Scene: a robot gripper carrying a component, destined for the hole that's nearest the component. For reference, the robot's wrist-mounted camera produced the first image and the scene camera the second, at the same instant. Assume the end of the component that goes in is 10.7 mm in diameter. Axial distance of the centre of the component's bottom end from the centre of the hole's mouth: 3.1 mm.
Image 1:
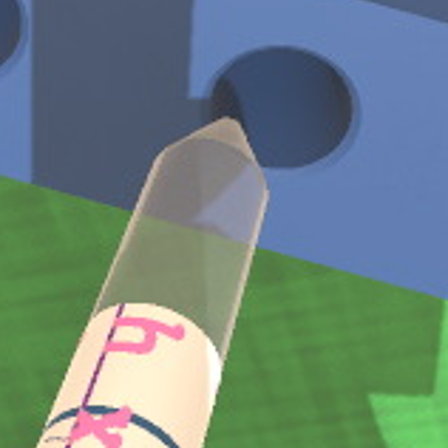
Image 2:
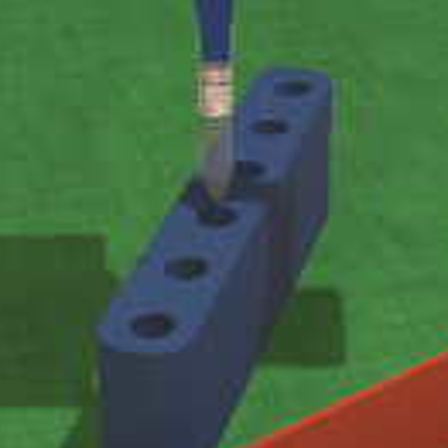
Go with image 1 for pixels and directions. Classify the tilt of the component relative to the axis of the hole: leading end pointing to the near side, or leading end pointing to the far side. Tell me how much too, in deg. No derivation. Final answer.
0 degrees
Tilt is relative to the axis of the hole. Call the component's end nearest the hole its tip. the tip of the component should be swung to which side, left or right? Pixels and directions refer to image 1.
left
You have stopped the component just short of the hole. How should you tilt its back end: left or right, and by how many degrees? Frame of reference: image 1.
Right, 9°
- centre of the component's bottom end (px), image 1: (228, 129)
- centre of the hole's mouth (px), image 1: (280, 114)
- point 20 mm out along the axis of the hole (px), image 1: (280, 244)
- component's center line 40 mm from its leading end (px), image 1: (122, 442)
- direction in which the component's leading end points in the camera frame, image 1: [0.27, -0.44, 0.86]
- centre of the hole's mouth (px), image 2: (216, 215)
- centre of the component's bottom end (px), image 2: (216, 199)
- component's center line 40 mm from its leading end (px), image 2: (216, 87)
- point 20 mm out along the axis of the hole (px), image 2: (215, 162)
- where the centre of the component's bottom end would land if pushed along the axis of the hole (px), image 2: (216, 207)
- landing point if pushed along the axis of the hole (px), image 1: (229, 112)
